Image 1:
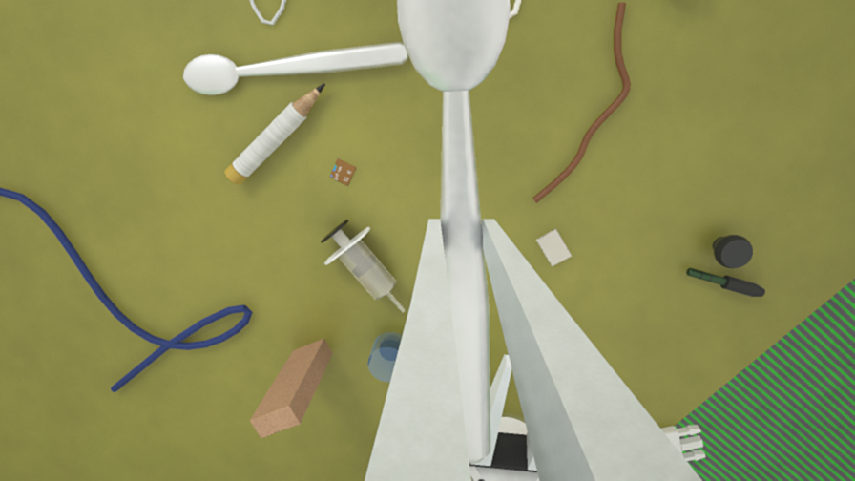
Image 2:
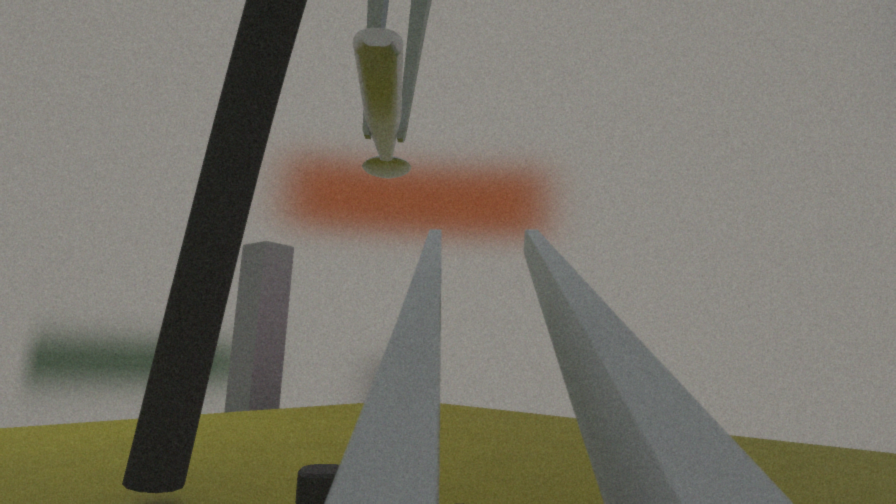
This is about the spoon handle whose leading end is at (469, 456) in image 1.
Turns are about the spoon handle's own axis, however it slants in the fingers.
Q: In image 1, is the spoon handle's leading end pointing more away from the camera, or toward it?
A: Away

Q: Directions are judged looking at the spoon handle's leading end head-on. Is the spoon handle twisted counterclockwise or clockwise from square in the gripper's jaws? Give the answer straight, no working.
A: Counterclockwise

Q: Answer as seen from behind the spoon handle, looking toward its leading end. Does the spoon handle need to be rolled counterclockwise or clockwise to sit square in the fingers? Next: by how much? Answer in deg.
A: Counterclockwise, 6°

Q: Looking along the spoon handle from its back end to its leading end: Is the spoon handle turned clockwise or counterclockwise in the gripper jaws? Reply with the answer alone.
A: Clockwise
